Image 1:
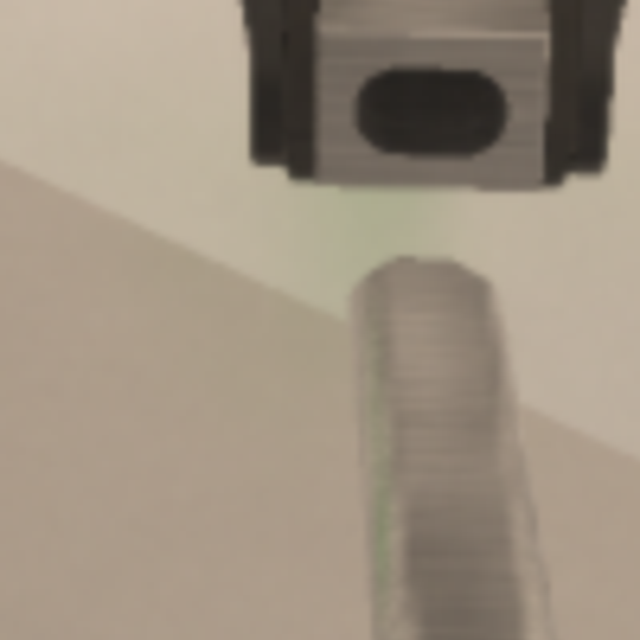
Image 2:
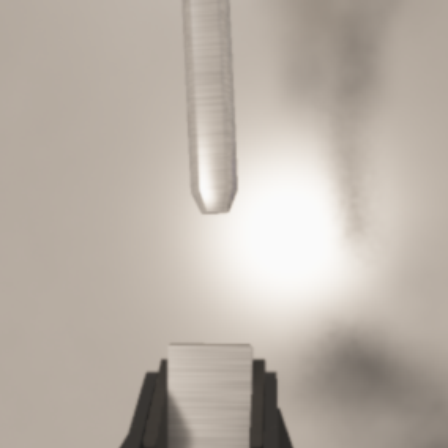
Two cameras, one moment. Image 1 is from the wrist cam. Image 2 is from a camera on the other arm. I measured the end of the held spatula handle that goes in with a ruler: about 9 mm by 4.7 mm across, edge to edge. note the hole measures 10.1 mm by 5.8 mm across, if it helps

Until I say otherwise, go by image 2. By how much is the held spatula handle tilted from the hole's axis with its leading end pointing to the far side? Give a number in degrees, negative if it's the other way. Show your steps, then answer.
Leading end at [215, 212]
30 mm back along its center line: [208, 51]
If it were straight, that would be at [216, 51]
The difference has a component of 0.1 px to the far side
At about 2.11 px/mm, that's 0.1 / 2.11 = 0.0 mm
Its back end leans asin(0.0 / 30) = 0° that way
=> 0
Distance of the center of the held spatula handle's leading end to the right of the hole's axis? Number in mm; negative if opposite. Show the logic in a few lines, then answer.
Leading end at [215, 212], hole at [212, 344]
Gap along the axis ≈ 24.6 mm
Pushed straight in, it lands at [215, 344]
Its miss has a component of 3.0 px right
Scale that way ≈ 5.38 px/mm
Offset = 3.0 / 5.38 = 0.6 mm
=> 0.6
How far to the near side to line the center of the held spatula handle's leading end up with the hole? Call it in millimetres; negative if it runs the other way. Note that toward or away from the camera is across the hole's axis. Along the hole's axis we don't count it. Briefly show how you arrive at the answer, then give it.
Image 2: leading end at [215, 212], hole at [212, 344]
Image 1: leading end at [422, 280], hole at [430, 112]
Let g be the gap along the axis, d the offset away from image 2's camera, and s the offset to the right in image 2
s ≈ 0.6 mm
In image 2 it looks 24.6 mm out along the axis: 1.0 g - 0.04 d = 24.6
In image 1 it looks 9.6 mm out along the axis: 0.34 g + 0.94 d + 0.04 s = 9.6
Solving: g = 24.7 mm, d = 1.3 mm
=> 1.3
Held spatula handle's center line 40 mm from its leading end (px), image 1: [460, 601]
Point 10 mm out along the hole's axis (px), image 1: [430, 168]
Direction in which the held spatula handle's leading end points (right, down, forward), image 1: [-0.02, -0.57, 0.82]
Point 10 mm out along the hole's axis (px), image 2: [212, 290]
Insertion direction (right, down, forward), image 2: [0.00, 1.00, 0.01]
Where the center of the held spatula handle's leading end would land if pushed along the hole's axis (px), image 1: [423, 131]
